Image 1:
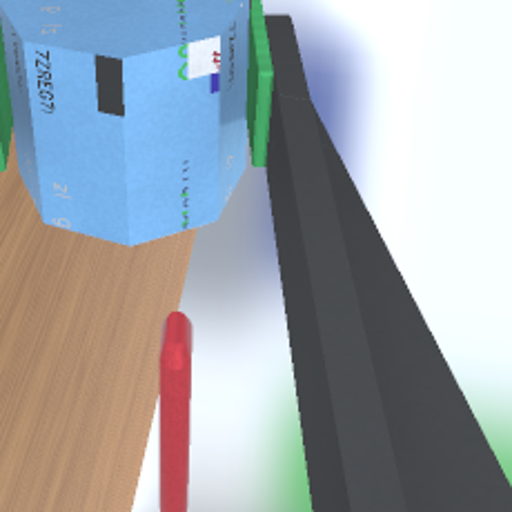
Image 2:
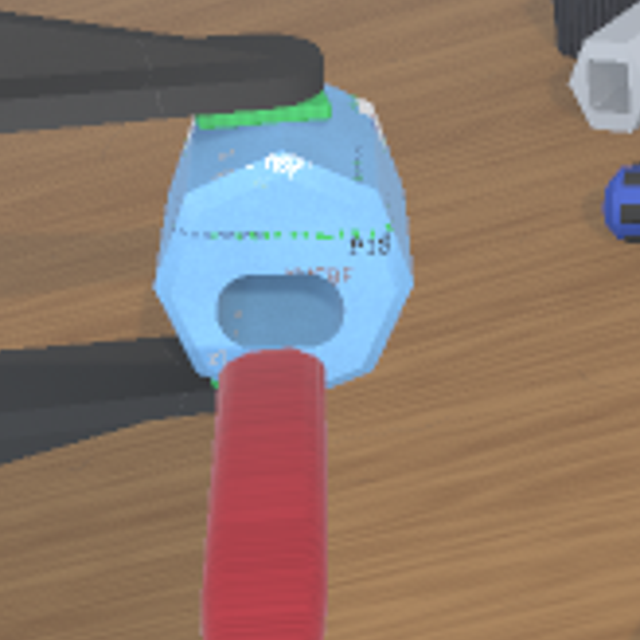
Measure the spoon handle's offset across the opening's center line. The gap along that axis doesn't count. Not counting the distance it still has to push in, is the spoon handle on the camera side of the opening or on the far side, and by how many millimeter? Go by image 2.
On the camera side, 10.4 mm.

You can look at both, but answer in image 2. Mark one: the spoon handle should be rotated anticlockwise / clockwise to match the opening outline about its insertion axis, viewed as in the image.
clockwise

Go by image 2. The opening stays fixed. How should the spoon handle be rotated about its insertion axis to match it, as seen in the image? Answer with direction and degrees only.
clockwise 5 degrees

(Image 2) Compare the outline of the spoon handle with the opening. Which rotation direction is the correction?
Clockwise
